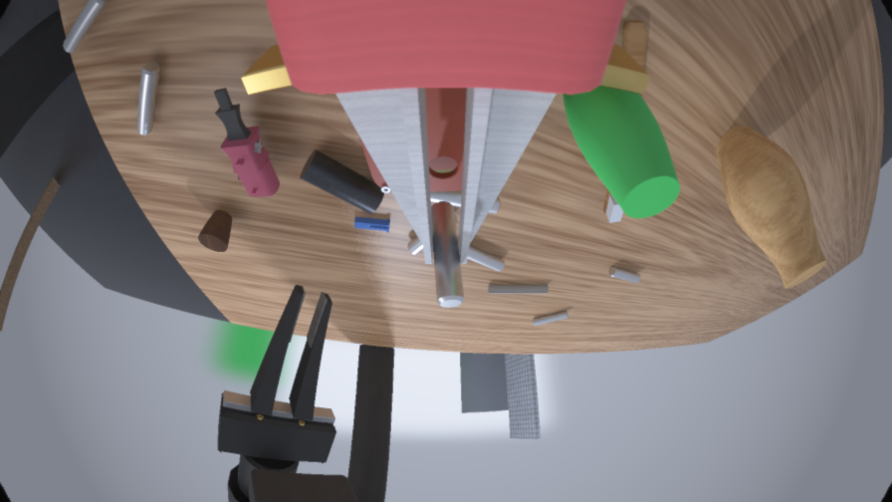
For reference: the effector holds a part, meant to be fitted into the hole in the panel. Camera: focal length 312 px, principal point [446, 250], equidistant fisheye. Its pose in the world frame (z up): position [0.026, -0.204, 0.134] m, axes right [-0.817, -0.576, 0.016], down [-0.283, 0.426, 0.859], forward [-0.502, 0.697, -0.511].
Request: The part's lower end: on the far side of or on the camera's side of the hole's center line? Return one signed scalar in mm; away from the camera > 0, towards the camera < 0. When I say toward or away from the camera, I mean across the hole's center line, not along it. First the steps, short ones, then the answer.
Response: Tip at [441, 206], hole at [443, 168]
Gap along the axis ≈ 12.1 mm
Pushed straight in, it lands at [441, 188]
Its miss has a component of 20.4 px away from the camera
Scale that way ≈ 1.37 px/mm
Offset = 20.4 / 1.37 = 14.9 mm
=> 14.9
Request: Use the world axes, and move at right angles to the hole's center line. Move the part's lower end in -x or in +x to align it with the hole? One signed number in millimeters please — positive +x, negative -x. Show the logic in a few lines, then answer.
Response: Move right ≈ 0.9 mm, along [-0.82, -0.58, 0.00]
Move away from the camera ≈ -14.8 mm, along [-0.58, 0.82, 0.00]
x: 0.9 × -0.82 + -14.8 × -0.58 = 7.8 mm
=> 7.8
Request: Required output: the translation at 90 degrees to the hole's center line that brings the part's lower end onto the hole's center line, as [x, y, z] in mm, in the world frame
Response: [7.8, -12.7, 0.0]
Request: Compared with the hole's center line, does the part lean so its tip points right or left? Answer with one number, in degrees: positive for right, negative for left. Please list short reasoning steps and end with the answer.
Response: Tip at [441, 206]
50 mm back along its center line: [450, 301]
If it were straight, that would be at [443, 301]
The difference has a component of 7.7 px right
At about 2.41 px/mm, that's 7.7 / 2.41 = 3.2 mm
Its tail end leans asin(3.2 / 50) = 4° that way, so its tip points left
=> -4
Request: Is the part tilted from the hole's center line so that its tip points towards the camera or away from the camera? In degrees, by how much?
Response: 0 deg
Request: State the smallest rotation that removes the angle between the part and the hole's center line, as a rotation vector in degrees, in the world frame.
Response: [-2, 3, 0]
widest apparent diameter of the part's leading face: 18 px
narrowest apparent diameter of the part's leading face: 11 px
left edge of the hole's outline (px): [428, 168]
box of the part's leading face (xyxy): [432, 200, 450, 212]
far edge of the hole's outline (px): [443, 178]
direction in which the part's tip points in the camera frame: [-0.08, -0.86, 0.51]
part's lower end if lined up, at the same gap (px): [443, 186]
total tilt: 4 deg
